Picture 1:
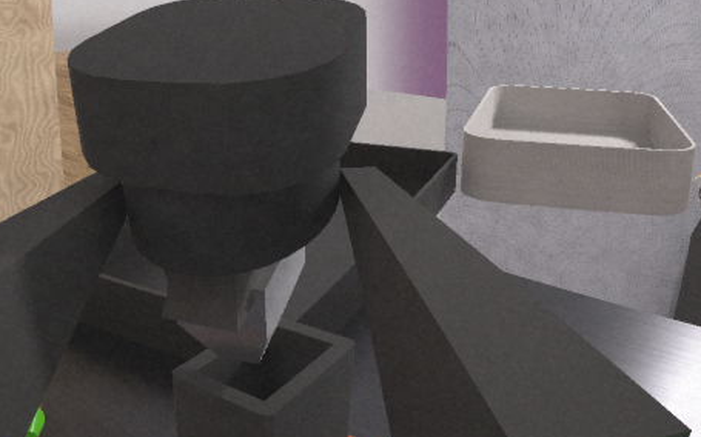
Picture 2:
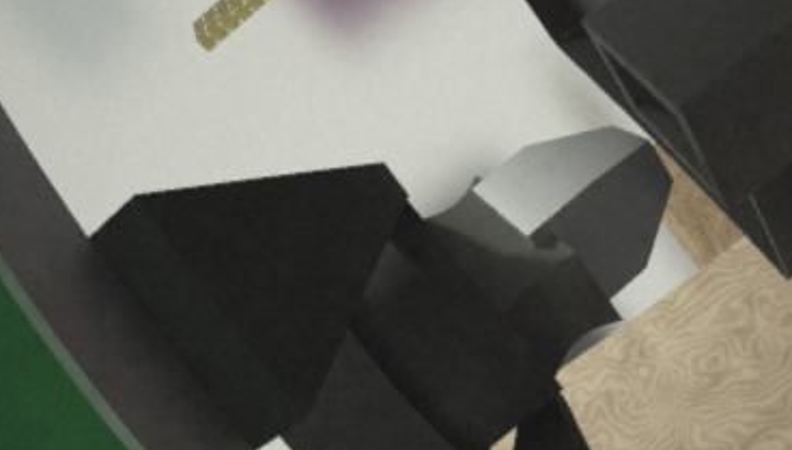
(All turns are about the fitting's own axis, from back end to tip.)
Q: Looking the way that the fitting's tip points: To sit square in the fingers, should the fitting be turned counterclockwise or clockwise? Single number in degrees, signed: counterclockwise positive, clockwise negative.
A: 17
